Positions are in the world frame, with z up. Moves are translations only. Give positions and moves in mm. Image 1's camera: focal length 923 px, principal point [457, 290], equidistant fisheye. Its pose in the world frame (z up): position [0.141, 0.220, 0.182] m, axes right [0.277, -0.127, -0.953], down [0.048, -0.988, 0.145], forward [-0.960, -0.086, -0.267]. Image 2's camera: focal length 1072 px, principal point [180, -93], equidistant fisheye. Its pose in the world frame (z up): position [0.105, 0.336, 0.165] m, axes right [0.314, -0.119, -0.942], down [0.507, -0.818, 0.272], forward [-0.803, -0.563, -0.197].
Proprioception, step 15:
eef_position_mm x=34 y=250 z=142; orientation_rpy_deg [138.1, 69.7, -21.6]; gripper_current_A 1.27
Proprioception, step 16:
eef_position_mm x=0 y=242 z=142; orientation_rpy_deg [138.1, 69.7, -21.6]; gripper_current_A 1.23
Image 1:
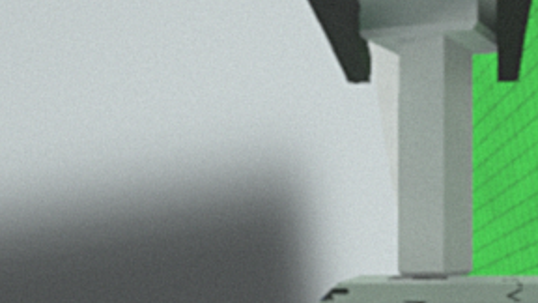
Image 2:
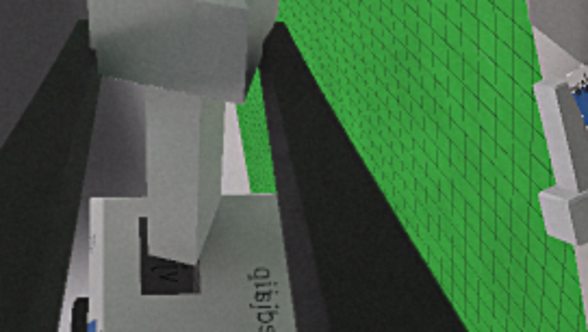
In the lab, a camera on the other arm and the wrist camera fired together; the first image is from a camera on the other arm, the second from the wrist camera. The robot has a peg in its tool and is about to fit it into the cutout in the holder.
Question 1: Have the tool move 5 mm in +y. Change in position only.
x=0 y=5 z=0
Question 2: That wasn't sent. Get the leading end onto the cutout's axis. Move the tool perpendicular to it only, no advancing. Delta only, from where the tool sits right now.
x=4 y=0 z=4
